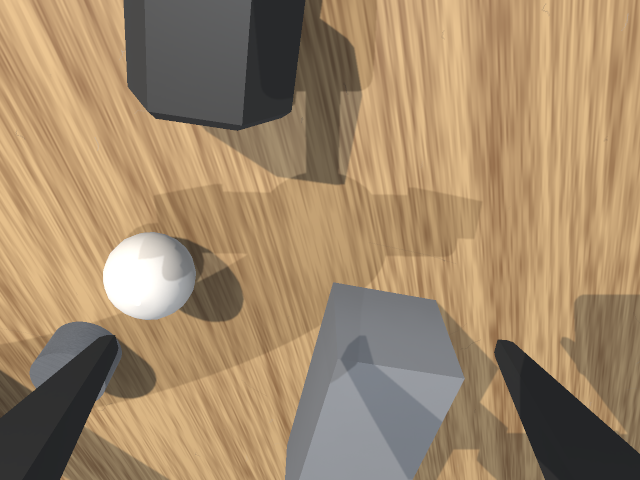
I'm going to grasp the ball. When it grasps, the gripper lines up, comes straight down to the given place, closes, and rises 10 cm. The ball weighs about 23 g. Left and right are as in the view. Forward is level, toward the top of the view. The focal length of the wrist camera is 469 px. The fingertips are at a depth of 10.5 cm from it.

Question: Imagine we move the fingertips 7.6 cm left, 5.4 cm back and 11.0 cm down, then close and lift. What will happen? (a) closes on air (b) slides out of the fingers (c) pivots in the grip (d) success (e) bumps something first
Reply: d
